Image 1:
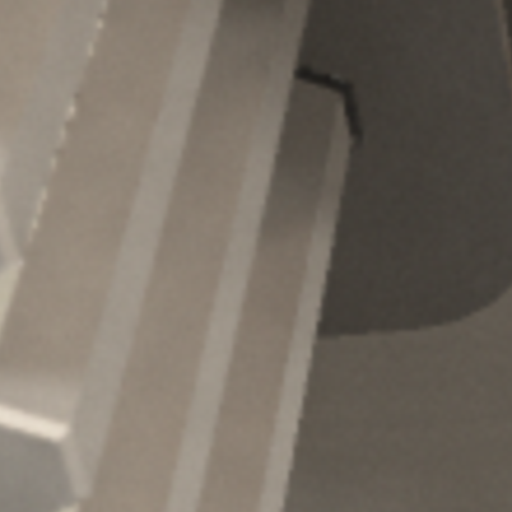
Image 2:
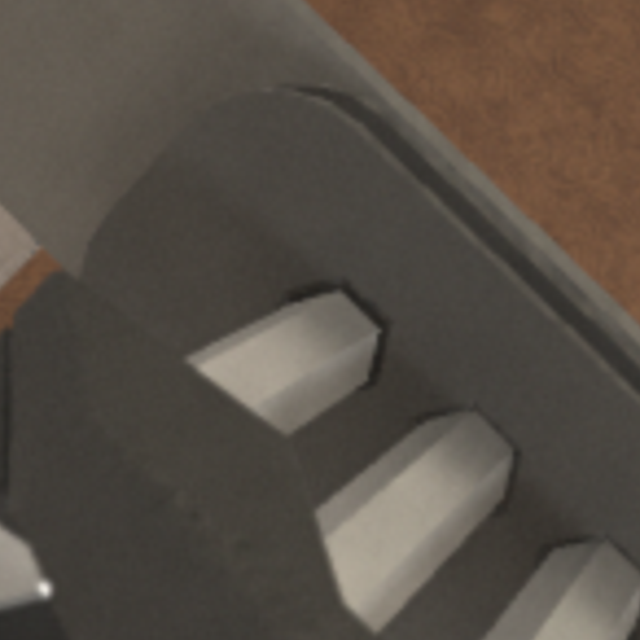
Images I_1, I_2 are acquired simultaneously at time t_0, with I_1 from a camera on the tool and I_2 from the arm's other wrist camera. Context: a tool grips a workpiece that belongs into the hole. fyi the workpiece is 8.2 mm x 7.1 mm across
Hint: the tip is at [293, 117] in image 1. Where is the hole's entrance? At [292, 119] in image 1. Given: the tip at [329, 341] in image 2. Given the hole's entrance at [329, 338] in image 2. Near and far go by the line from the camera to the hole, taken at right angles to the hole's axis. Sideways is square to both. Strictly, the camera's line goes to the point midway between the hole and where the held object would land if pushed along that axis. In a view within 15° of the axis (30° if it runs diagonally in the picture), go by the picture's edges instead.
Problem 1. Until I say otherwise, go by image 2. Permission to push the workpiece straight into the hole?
Yes. It's lined up and straight, so guide it straight in.
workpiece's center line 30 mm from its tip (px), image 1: [225, 430]
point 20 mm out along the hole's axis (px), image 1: [249, 317]
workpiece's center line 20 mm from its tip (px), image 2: [259, 383]
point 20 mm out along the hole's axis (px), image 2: [259, 380]
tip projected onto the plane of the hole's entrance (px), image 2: [330, 341]
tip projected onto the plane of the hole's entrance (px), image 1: [293, 116]
